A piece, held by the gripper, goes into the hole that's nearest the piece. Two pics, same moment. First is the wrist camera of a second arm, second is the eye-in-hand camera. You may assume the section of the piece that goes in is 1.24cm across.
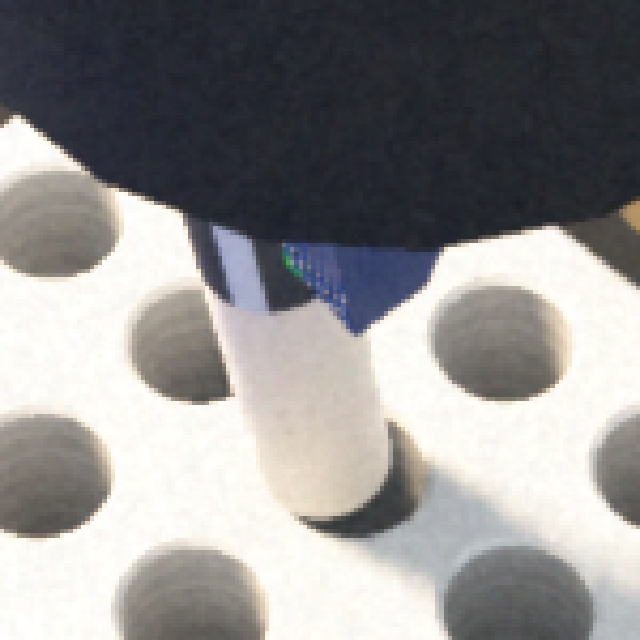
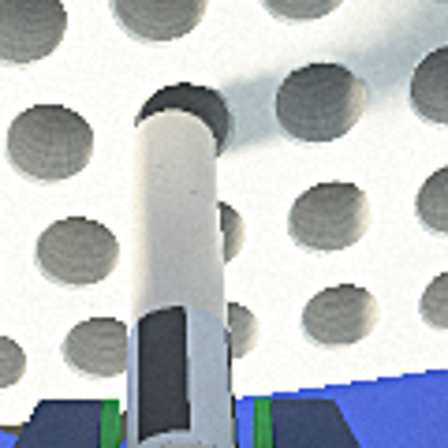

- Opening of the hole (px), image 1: (354, 469)
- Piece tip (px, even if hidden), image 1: (324, 461)
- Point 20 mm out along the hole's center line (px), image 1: (356, 348)
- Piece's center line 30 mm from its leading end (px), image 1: (285, 302)
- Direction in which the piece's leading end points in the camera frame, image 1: [0.12, 0.50, 0.86]
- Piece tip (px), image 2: (171, 140)
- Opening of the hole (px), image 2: (184, 125)
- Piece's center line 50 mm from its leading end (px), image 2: (180, 409)
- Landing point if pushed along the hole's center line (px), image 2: (171, 137)
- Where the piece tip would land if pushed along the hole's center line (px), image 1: (324, 466)
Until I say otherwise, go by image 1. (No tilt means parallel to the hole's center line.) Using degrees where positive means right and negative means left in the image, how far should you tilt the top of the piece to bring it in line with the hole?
6°
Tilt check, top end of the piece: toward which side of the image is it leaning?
Left
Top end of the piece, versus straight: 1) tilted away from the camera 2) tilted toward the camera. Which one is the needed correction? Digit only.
1
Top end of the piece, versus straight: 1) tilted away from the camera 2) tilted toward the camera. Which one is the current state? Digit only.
2
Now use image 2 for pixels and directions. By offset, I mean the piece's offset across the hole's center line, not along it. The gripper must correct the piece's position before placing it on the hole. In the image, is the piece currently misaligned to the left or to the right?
To the left
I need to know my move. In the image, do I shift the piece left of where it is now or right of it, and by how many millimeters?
Right of it, 1.9 mm
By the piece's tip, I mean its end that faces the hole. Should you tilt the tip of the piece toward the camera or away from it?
away
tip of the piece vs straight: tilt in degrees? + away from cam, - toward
-8°
